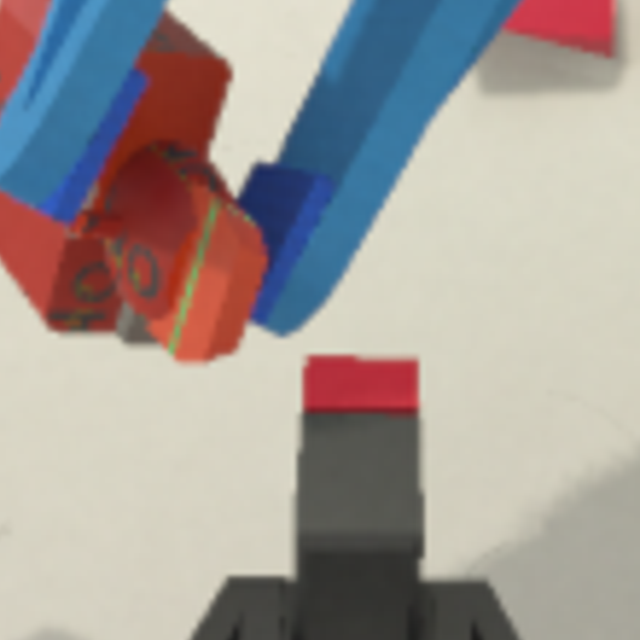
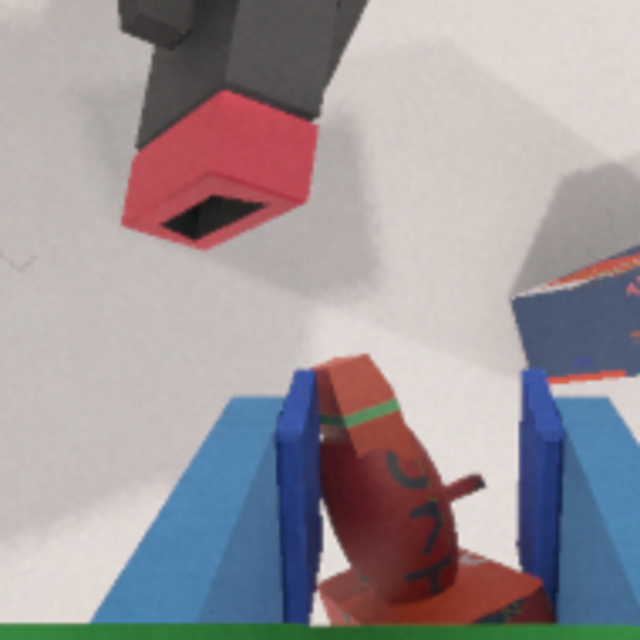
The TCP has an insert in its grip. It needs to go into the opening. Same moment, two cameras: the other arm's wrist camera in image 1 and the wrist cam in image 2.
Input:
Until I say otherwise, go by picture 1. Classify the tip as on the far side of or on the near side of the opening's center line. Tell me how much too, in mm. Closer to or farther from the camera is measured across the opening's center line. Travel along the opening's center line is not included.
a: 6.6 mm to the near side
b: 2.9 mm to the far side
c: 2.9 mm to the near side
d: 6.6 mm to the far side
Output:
a
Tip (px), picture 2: (333, 362)
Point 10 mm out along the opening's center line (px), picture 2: (190, 320)
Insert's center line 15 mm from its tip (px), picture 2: (390, 516)
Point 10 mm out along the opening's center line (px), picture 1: (361, 387)
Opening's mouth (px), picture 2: (207, 217)
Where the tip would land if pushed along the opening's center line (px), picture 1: (226, 383)
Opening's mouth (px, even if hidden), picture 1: (360, 453)
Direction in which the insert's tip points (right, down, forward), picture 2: [-0.34, -0.94, -0.05]
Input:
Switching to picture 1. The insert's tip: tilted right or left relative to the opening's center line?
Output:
Right
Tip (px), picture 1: (237, 306)
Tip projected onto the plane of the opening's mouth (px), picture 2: (350, 234)
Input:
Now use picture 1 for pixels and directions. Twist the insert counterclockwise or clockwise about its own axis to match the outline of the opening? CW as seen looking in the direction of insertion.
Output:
Clockwise
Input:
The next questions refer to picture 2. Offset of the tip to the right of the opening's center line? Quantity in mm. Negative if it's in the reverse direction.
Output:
13.3
